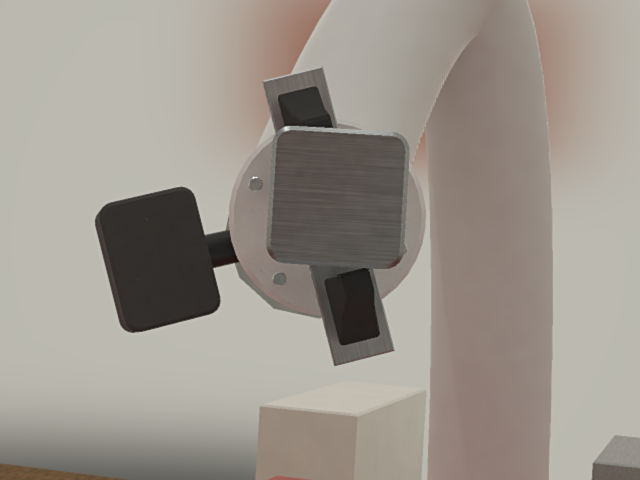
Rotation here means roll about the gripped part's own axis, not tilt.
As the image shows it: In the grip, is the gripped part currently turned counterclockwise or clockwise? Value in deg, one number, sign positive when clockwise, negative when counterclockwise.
17.6
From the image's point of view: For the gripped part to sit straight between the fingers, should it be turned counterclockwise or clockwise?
Counterclockwise
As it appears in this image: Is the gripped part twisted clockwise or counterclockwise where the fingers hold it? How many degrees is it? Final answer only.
Clockwise, 17.6°
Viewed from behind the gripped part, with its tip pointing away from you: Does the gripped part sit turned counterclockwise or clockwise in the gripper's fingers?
Counterclockwise
